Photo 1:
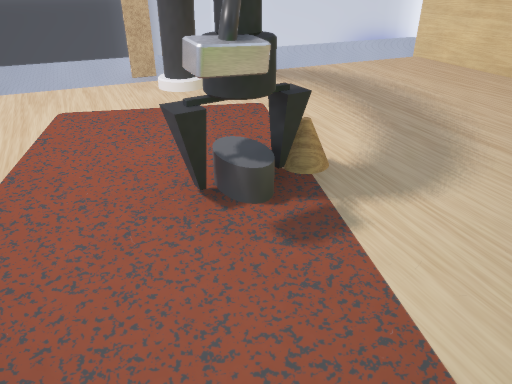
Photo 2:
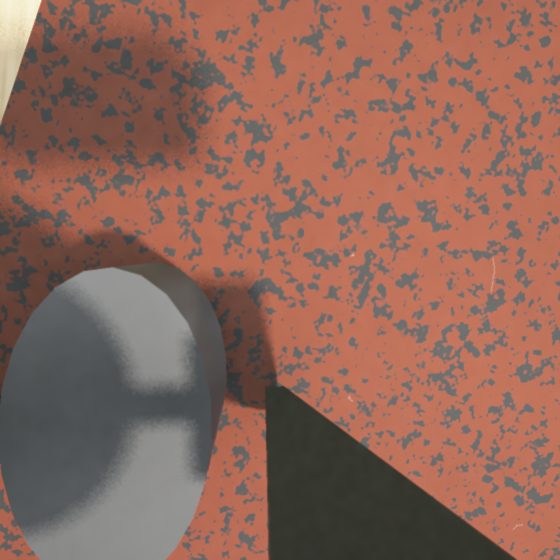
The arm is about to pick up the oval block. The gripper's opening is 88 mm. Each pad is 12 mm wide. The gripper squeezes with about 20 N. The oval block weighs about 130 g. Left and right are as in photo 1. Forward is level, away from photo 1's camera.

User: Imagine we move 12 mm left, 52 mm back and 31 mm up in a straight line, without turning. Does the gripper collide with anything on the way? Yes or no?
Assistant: Yes
